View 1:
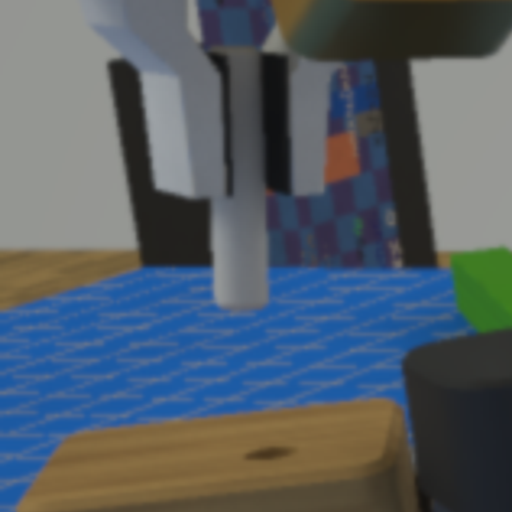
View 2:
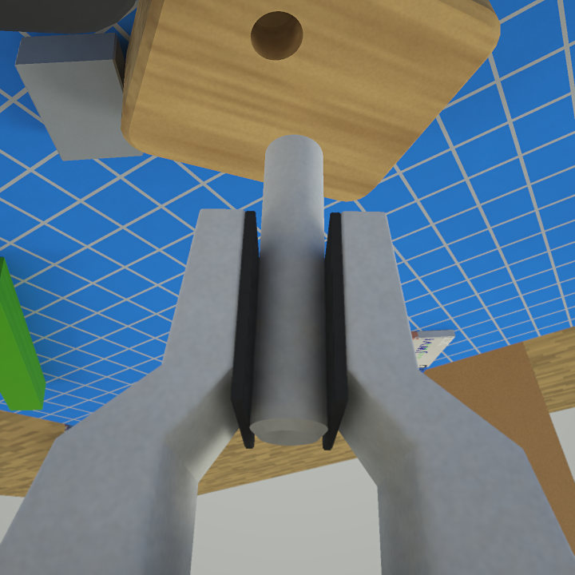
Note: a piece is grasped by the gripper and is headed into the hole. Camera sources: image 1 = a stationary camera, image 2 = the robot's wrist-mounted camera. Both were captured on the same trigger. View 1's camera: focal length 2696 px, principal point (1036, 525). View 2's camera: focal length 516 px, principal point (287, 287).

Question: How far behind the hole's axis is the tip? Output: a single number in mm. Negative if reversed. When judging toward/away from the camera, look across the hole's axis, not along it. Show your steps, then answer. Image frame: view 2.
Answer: View 2: tip at (294, 151), hole at (276, 36)
View 1: tip at (242, 308), hole at (271, 453)
Let g be the gap along the axis, d the offset away from view 2's camera, and s the offset to the right in view 2
s ≈ -0.2 mm
In view 2 it looks 17.7 mm out along the axis: 0.56 g + 0.83 d = 17.7
In view 1 it looks 27.4 mm out along the axis: 0.97 g + 0.2 d - 0.1 s = 27.4
Solving: g = 27.7 mm, d = 2.6 mm
=> 2.6

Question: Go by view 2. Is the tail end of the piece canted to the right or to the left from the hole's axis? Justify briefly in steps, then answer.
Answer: Tip at (294, 151)
30 mm back along its center line: (291, 307)
If it were straight, that would be at (318, 305)
The difference has a component of 27.3 px to the left
At about 7.12 px/mm, that's 27.3 / 7.12 = 3.8 mm
Its tail end leans asin(3.8 / 30) = 7° that way, so its tip points to the right
=> left
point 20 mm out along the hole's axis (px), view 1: (254, 349)
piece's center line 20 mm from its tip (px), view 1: (238, 200)
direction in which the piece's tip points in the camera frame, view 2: [0.02, -0.86, 0.50]
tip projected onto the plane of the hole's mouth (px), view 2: (278, 50)
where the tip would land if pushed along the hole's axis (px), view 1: (264, 450)
